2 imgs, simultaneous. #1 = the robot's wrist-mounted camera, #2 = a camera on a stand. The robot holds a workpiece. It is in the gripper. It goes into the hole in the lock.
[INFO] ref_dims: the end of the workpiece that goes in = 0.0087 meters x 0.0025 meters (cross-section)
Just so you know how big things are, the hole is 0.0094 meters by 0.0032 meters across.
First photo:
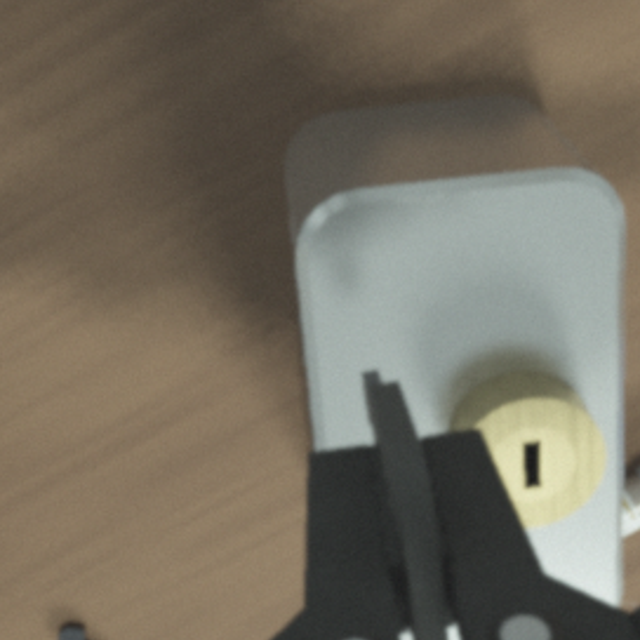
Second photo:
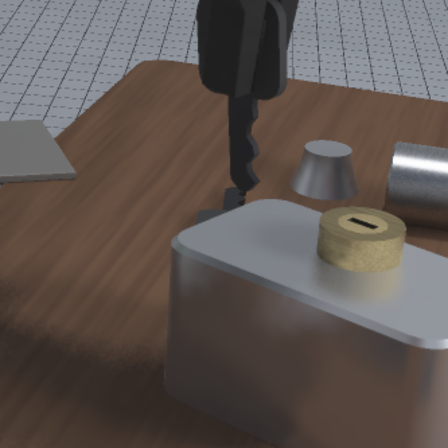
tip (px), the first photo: (371, 390)
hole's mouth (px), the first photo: (532, 465)
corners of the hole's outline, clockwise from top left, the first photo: (522, 442), (540, 439), (541, 487), (523, 489)
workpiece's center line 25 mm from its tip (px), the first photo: (391, 460)
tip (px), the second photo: (245, 190)
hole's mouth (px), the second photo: (362, 223)
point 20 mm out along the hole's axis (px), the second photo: (370, 159)
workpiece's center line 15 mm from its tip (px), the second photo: (244, 138)
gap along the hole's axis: 10.4 mm
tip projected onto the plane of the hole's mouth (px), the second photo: (243, 223)
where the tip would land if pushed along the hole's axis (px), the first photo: (364, 358)

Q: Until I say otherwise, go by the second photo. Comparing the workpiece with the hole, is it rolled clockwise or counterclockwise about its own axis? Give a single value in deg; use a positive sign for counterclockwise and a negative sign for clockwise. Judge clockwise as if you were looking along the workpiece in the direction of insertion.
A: +2.3

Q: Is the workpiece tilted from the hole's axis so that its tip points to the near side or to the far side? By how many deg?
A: near side, 4.4°

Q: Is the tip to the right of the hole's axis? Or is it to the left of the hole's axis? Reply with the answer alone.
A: left

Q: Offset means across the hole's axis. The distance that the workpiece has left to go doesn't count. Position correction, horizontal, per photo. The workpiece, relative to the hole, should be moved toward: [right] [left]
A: Right

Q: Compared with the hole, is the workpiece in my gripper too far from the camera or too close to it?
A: It's too close to the camera.

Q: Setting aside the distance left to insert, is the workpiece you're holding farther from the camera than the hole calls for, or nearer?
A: Nearer

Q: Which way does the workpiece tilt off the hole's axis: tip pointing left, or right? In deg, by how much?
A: right, 6.0°

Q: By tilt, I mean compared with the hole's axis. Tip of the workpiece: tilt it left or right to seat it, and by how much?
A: Left by 6.0°

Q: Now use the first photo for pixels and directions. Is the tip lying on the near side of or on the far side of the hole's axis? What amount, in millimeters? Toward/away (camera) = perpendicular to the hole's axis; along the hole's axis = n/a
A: near side, 29.3 mm

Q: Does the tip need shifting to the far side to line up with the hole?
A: yes

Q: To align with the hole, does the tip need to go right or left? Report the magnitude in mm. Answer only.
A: right, 20.4 mm
